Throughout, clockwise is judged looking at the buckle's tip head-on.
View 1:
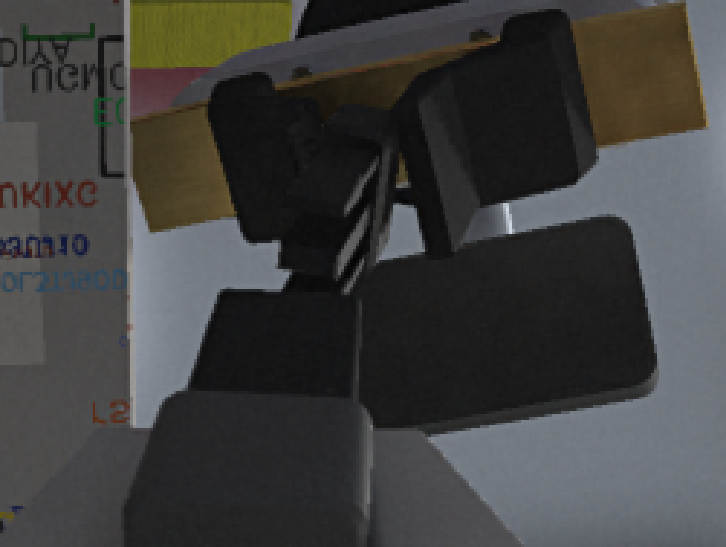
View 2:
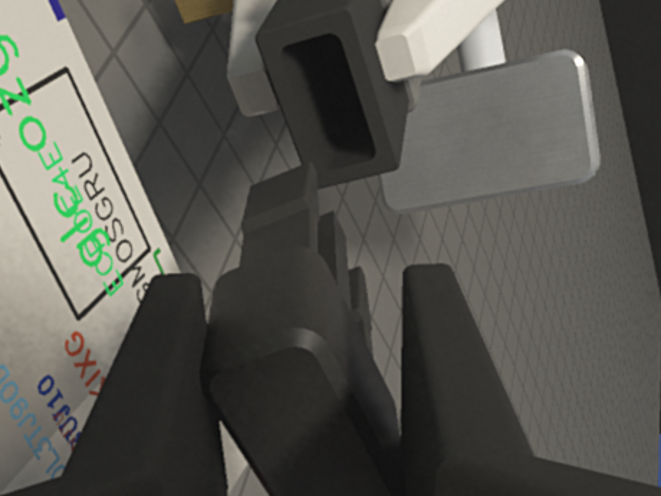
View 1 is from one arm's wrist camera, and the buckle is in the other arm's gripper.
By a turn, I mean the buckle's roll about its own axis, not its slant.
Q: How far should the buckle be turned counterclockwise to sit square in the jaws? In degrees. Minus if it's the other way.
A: 21
